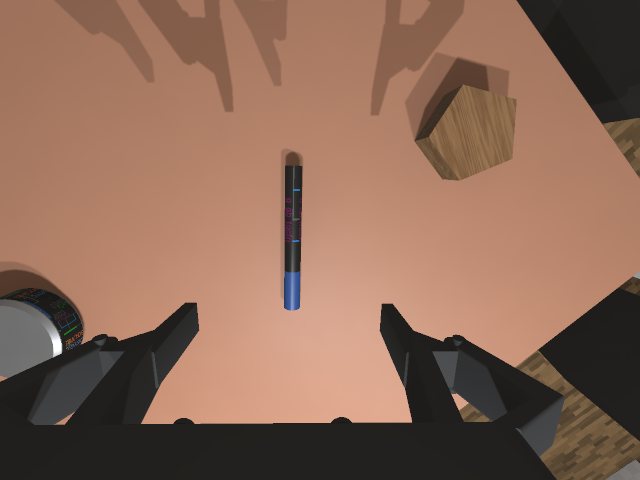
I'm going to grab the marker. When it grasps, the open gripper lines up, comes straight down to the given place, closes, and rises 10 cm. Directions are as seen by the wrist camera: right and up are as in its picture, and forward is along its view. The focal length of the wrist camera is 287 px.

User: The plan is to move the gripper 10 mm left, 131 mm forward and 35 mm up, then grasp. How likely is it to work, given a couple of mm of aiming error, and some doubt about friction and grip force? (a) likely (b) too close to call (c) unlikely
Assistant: c

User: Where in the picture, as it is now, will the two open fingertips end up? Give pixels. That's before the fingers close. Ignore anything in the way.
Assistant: (246, 241) and (340, 242)

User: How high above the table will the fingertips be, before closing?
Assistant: 14 mm

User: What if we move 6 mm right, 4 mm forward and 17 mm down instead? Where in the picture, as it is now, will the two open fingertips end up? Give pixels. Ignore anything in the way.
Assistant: (213, 349) and (391, 349)

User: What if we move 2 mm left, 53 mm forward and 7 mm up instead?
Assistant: (229, 285) and (361, 286)

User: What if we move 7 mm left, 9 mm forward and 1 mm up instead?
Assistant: (191, 309) and (362, 310)

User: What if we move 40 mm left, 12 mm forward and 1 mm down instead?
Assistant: (131, 312) and (301, 312)

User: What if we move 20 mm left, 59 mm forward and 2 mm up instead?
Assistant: (204, 291) and (333, 292)

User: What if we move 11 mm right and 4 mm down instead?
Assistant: (221, 325) and (403, 326)

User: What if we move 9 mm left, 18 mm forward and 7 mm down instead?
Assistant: (194, 320) and (357, 321)

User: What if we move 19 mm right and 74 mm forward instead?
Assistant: (266, 290) and (385, 290)
